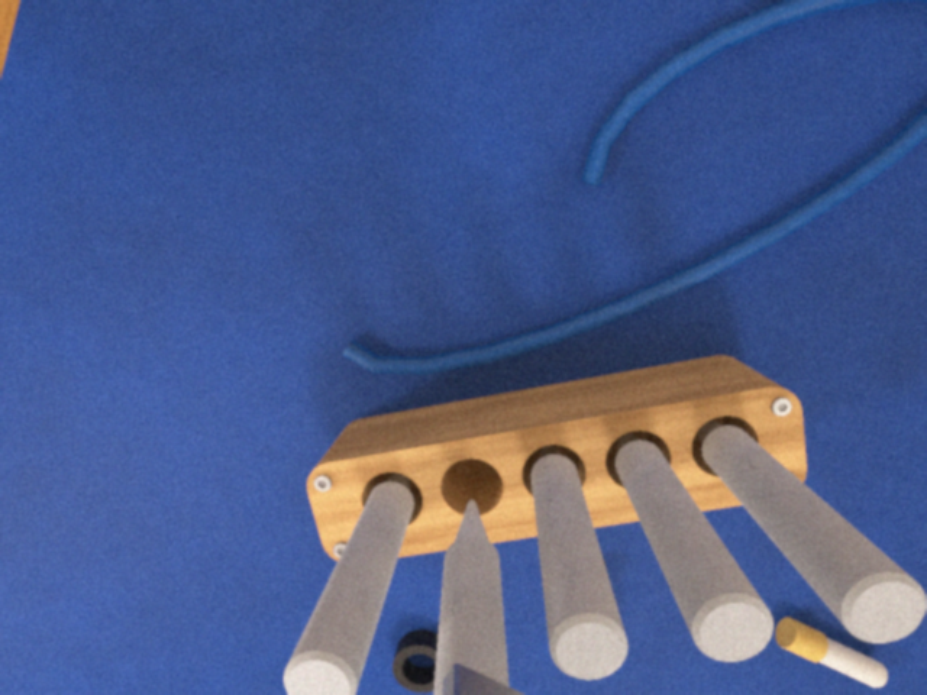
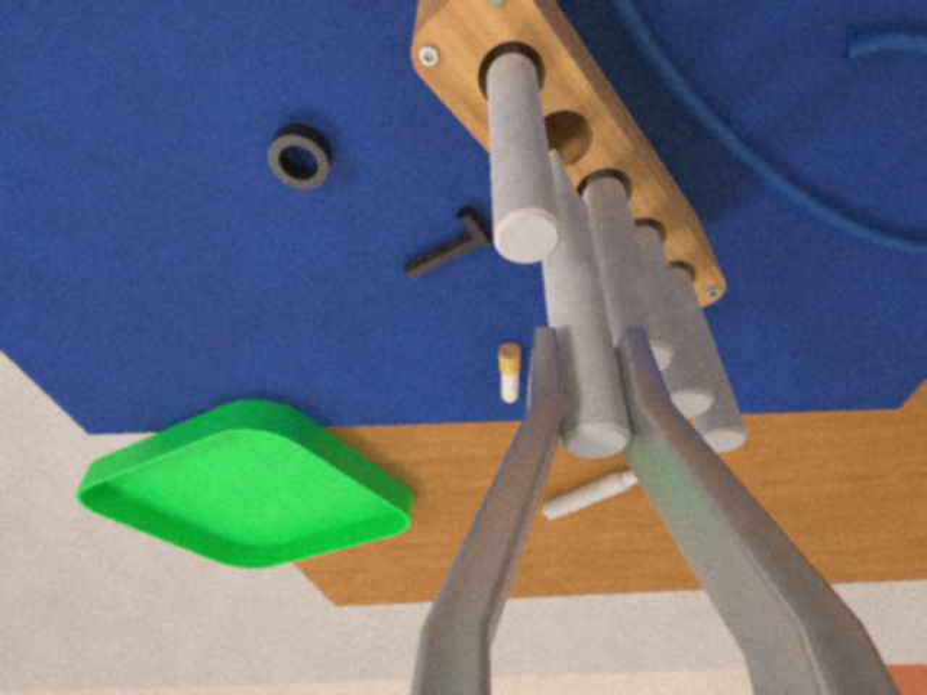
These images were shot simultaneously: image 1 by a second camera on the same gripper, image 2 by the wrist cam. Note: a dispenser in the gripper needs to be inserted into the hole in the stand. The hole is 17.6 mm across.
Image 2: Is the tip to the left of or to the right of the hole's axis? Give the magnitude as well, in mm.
left, 2.6 mm
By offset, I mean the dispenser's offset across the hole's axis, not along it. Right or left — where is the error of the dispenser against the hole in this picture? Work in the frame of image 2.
Left
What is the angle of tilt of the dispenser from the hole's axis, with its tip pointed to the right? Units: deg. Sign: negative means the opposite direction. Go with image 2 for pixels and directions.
+1.0
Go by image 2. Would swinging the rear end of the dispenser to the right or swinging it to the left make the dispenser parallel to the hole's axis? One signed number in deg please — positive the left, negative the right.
-1.0
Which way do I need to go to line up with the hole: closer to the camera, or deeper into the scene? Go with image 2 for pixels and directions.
Closer to the camera.
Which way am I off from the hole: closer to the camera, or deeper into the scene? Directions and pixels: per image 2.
Deeper into the scene.
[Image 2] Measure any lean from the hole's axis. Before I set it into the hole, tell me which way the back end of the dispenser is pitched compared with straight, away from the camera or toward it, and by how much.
Away from the camera by 3.3°
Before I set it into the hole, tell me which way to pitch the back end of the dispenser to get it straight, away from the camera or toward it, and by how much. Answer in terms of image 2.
Toward the camera by 3.3°
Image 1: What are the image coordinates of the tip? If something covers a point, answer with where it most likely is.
[471, 503]
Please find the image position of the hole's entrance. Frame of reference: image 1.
[471, 487]
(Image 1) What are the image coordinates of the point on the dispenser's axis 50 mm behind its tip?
[471, 637]
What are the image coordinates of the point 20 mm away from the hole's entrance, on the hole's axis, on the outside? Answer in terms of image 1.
[467, 524]
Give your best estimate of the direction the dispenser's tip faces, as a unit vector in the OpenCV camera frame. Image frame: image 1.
[0.00, -0.26, 0.97]
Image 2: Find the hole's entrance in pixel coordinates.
[561, 140]
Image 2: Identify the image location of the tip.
[553, 152]
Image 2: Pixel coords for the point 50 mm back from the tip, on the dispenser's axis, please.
[572, 281]
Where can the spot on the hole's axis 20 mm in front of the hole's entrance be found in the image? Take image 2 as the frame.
[568, 180]
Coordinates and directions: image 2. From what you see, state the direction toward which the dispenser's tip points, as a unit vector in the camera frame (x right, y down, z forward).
[0.00, -0.80, 0.60]
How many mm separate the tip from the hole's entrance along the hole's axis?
3.9 mm
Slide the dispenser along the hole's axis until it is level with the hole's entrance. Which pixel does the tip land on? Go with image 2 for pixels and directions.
[552, 145]
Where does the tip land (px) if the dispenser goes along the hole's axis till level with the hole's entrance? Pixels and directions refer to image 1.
[472, 496]
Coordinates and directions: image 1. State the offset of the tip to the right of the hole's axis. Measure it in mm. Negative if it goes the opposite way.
+0.5
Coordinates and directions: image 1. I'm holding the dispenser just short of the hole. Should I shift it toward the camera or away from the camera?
I should shift it toward the camera.
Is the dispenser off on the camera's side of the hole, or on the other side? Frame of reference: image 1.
the other side
